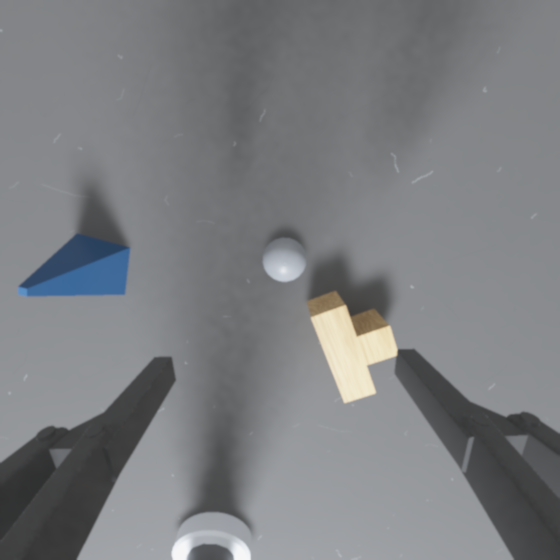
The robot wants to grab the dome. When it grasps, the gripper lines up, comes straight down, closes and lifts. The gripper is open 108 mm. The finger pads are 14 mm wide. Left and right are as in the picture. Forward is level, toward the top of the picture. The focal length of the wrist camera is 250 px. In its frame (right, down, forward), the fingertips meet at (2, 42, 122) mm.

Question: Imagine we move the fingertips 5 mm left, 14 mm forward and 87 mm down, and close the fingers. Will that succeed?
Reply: No

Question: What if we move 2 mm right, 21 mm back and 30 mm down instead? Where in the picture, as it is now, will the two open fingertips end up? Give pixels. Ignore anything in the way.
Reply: (200, 367) and (372, 361)

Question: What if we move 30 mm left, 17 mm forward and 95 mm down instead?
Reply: (181, 280) and (310, 276)

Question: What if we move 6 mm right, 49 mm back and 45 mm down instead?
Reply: (216, 388) and (367, 383)

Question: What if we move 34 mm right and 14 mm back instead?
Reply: (244, 393) and (458, 386)

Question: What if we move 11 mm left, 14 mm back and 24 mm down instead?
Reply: (175, 364) and (356, 358)

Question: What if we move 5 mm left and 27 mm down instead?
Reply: (183, 340) and (366, 334)

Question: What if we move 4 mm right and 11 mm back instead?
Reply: (185, 387) and (401, 380)

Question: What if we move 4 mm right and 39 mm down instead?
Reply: (204, 330) and (373, 324)
